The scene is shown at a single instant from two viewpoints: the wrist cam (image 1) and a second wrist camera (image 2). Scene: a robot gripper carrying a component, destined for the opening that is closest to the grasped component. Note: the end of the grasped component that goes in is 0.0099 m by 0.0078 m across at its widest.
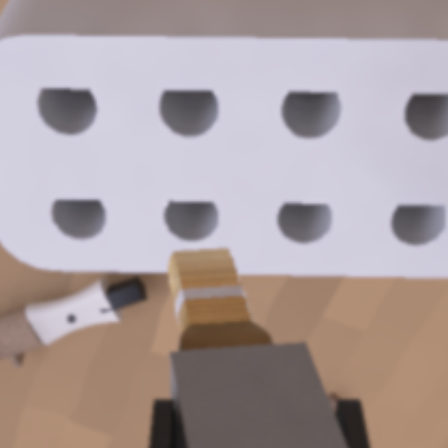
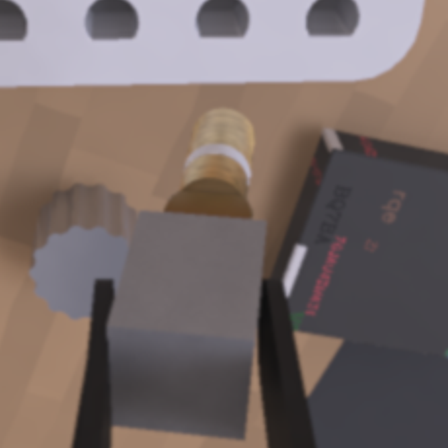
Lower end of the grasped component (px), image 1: [200, 265]
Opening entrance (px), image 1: [189, 108]
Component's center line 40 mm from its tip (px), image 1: [243, 424]
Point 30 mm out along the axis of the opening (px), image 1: [178, 184]
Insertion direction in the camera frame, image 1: [0.04, -0.68, 0.73]
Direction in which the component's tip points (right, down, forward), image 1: [-0.14, -0.63, 0.77]
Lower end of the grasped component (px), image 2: [223, 135]
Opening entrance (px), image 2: [222, 21]
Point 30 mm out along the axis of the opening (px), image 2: [238, 76]
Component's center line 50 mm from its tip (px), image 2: [187, 337]
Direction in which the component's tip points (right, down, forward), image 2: [0.14, -0.66, 0.74]
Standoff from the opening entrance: 5.5 cm
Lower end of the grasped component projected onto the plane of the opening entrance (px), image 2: [198, 22]
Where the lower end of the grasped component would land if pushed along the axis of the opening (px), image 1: [216, 109]

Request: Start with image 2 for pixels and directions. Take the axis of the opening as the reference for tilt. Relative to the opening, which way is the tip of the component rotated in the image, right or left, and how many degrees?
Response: Right, 11 degrees

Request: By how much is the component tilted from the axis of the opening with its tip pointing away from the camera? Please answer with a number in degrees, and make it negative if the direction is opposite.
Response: -1

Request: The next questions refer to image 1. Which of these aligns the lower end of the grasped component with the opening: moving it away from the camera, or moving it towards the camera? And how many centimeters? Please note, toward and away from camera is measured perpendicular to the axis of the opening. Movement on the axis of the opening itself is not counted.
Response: Away, 0.1 cm

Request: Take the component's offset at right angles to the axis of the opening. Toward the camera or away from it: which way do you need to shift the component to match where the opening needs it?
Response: Away
